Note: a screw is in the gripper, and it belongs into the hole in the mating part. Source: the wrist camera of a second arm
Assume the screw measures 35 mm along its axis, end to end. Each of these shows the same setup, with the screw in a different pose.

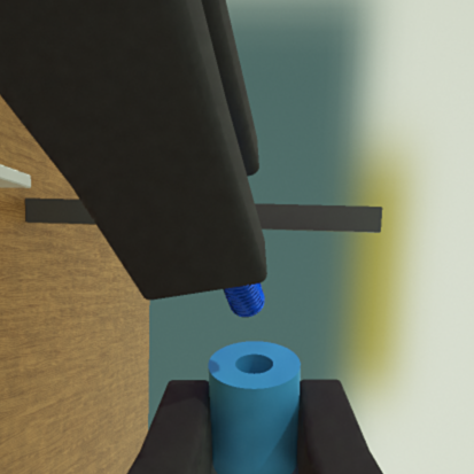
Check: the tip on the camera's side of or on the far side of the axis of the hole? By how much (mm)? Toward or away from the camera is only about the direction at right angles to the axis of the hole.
0.7 mm to the camera's side
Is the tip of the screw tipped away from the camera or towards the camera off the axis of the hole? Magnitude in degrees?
30.3 degrees away
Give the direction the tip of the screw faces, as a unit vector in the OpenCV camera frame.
[0.19, 0.42, 0.89]

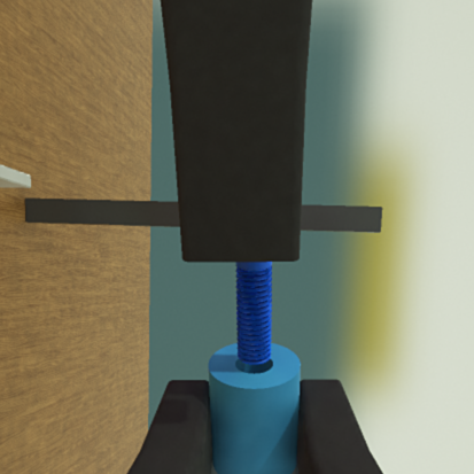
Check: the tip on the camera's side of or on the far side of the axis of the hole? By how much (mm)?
0.0 mm
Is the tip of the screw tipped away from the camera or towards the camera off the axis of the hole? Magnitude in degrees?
0.0 degrees
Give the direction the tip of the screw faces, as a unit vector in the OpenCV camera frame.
[0.01, 0.82, 0.57]

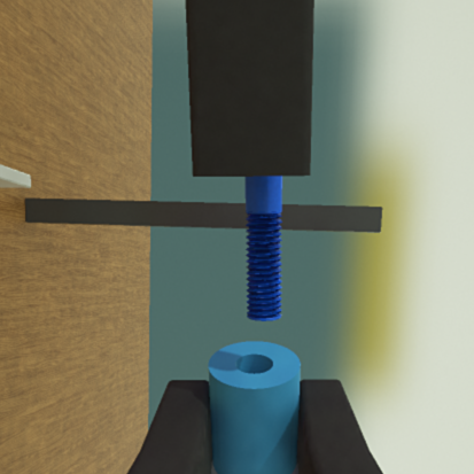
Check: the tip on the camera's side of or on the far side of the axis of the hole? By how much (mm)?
0.0 mm
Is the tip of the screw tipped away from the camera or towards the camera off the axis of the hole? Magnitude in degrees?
14.6 degrees towards
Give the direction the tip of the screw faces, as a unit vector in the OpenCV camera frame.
[0.01, 0.94, 0.34]

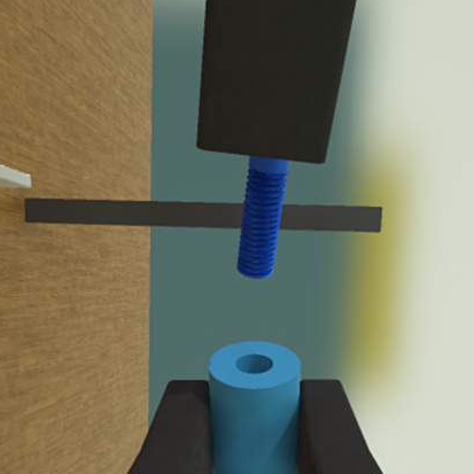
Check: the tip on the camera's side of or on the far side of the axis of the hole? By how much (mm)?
0.1 mm to the far side
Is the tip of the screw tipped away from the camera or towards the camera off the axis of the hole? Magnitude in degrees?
4.8 degrees away
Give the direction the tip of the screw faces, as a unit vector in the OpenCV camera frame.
[-0.12, 0.77, 0.63]

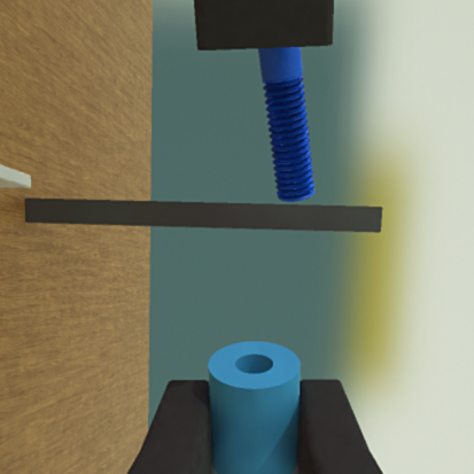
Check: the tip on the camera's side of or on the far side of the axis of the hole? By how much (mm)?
2.7 mm to the far side
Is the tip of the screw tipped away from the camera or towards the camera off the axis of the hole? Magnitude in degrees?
1.5 degrees away
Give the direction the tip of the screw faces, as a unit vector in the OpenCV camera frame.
[0.15, 0.80, 0.58]

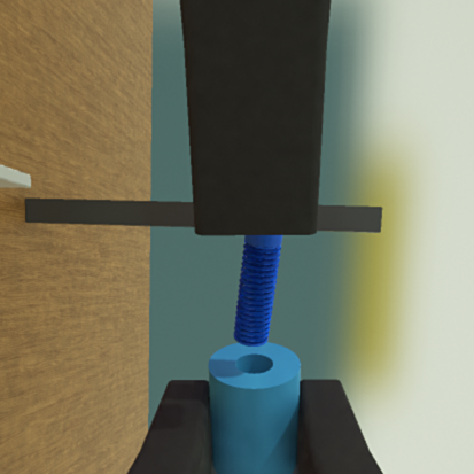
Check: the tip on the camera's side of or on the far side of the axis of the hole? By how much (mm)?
1.8 mm to the camera's side
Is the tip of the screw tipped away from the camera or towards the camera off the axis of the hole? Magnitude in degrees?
0.0 degrees
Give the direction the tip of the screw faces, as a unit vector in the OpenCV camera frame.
[-0.11, 0.82, 0.56]

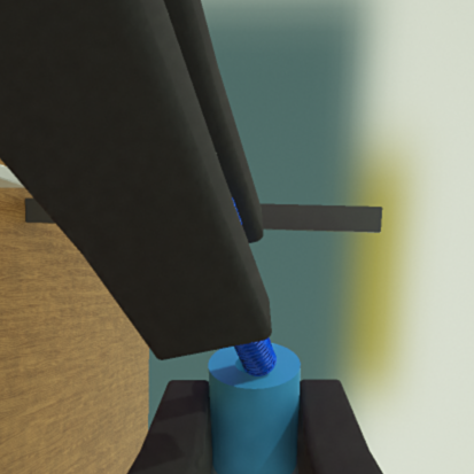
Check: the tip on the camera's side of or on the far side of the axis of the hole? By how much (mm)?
2.0 mm to the camera's side
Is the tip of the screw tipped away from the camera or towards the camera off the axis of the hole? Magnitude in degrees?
24.6 degrees away
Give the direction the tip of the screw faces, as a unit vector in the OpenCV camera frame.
[0.25, 0.50, 0.83]
